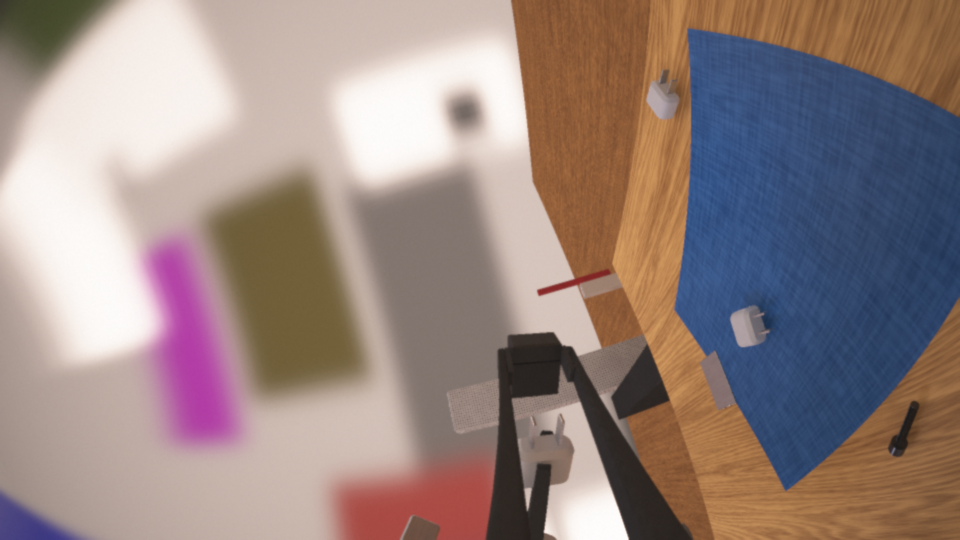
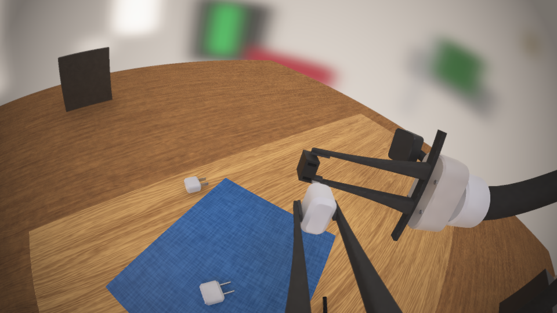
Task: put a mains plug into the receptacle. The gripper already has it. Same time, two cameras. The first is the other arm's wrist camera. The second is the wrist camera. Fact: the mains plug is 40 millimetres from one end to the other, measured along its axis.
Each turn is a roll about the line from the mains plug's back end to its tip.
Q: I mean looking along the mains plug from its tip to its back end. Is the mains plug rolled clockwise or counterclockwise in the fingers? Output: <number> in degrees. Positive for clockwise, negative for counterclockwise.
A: -17

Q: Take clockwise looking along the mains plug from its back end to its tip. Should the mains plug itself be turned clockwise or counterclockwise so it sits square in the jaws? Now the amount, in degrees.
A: counterclockwise, 17 deg
